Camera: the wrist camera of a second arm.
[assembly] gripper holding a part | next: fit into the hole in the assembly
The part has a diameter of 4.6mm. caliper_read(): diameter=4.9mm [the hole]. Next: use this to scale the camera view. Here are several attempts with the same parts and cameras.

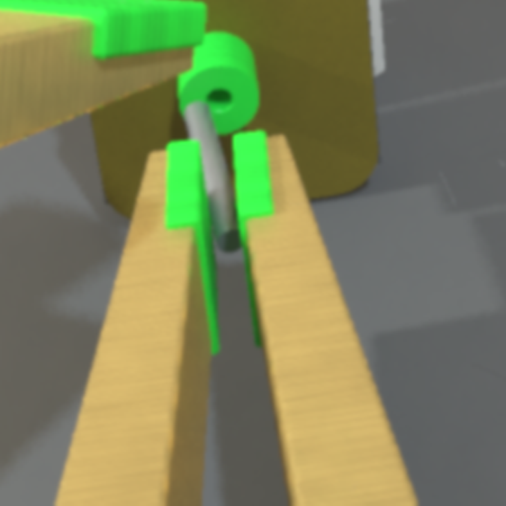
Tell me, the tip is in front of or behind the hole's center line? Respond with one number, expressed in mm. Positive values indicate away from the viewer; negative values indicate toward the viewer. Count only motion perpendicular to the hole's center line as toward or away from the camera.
0.8

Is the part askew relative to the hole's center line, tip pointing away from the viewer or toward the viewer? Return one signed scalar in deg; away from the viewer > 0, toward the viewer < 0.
-4

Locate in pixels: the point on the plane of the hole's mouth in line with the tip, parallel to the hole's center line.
(197, 106)

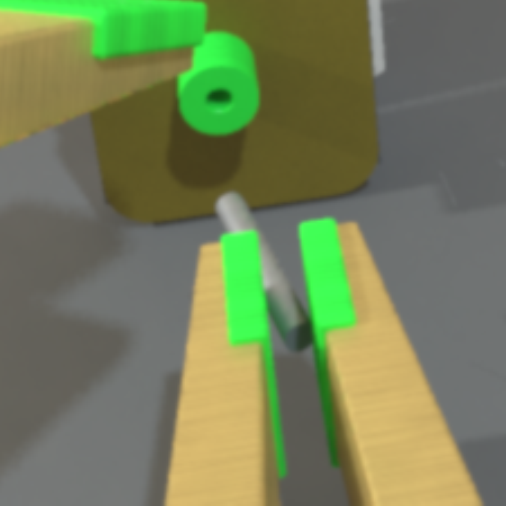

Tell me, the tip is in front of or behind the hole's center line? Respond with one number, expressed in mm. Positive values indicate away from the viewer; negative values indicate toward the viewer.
3.3

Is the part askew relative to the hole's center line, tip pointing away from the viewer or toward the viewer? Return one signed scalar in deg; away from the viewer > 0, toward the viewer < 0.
3

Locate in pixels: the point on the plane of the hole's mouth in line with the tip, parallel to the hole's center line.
(221, 115)

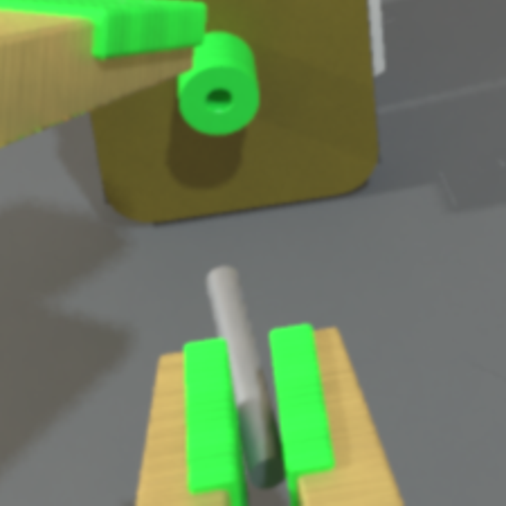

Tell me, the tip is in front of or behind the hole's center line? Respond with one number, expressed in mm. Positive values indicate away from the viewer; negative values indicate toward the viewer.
-3.5

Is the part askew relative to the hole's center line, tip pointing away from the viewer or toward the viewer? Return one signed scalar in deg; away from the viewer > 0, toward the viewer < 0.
0

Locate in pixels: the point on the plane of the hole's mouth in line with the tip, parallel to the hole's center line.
(208, 84)

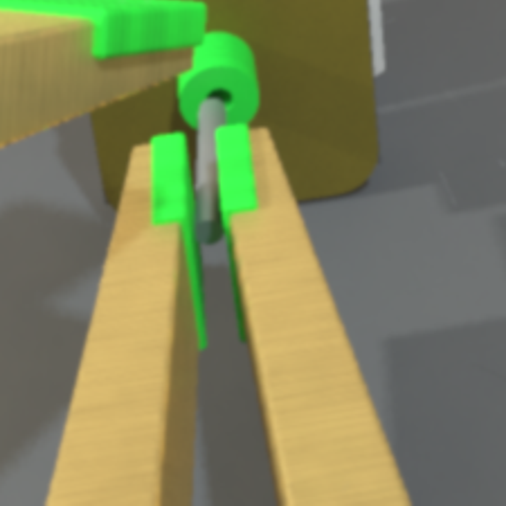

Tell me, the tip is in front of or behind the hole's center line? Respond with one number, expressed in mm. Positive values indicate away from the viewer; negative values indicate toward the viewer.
-0.2

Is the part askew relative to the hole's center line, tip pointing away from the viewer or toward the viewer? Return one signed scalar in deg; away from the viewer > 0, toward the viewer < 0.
0

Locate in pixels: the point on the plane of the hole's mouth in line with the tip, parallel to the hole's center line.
(211, 100)

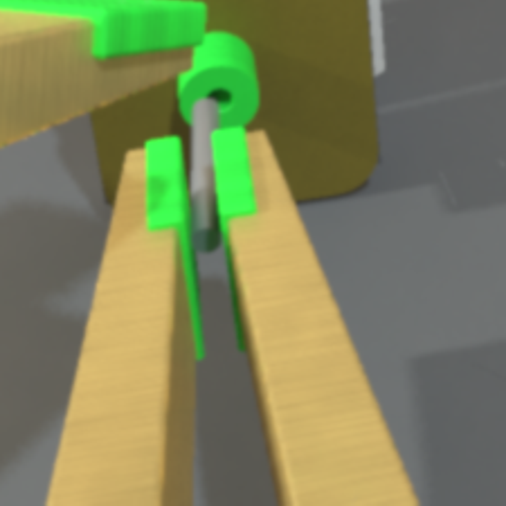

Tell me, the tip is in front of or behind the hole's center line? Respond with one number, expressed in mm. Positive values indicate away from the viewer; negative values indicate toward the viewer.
-3.2

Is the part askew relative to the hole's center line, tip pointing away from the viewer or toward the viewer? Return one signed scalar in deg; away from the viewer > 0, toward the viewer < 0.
-1

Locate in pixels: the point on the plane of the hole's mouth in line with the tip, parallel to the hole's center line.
(204, 86)

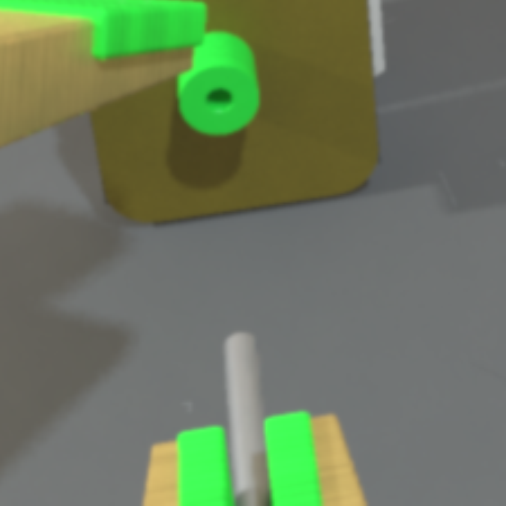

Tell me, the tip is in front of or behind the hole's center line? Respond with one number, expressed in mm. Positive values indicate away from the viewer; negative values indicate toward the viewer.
0.0

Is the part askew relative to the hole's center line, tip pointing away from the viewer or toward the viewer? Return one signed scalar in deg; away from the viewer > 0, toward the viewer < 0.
0

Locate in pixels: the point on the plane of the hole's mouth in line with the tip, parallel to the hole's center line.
(219, 100)

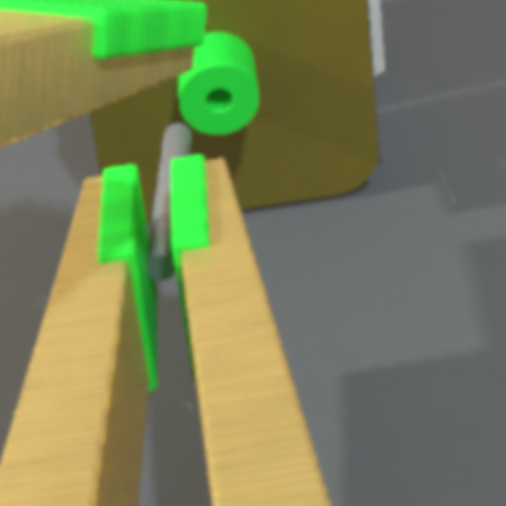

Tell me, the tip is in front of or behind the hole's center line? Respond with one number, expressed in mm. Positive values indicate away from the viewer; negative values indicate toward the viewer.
0.6

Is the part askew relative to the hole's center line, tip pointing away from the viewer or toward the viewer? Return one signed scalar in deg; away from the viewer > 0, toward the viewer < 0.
0

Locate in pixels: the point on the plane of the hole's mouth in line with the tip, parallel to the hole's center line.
(177, 106)

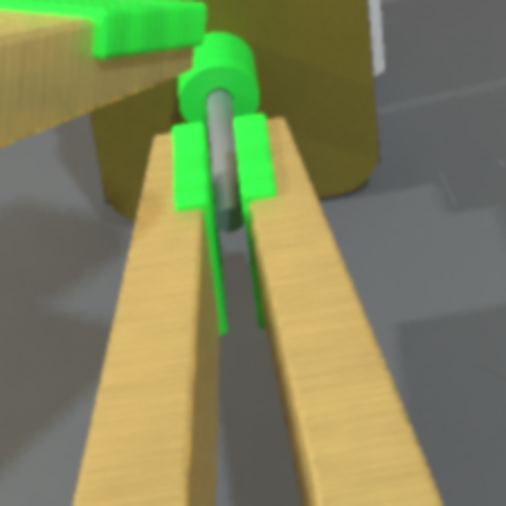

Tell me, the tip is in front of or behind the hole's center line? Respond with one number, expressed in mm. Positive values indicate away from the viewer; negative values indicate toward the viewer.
0.1

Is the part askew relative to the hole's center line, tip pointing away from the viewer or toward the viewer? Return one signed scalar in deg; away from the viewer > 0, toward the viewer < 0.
0

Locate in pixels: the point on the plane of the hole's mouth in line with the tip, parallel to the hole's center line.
(219, 100)
